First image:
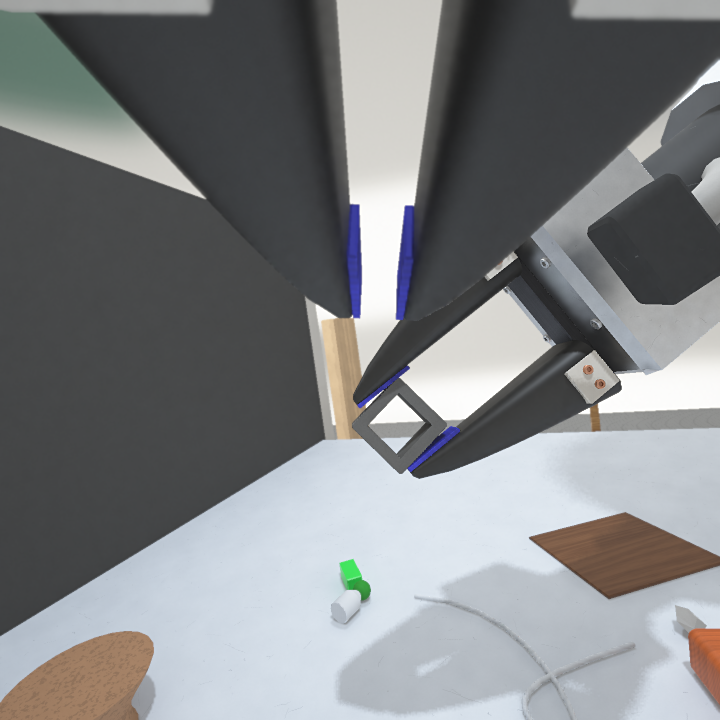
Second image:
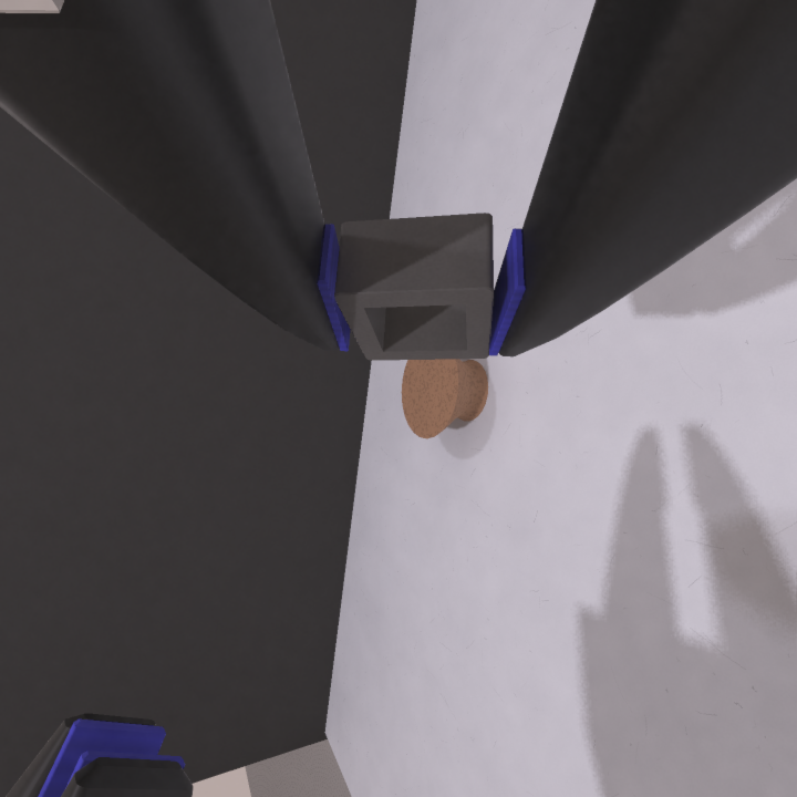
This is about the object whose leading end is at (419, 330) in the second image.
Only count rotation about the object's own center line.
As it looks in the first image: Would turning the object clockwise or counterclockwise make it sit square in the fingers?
Clockwise
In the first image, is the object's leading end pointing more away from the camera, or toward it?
Toward
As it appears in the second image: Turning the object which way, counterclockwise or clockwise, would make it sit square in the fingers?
Clockwise
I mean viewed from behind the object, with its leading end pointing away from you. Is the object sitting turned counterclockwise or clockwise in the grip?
Clockwise
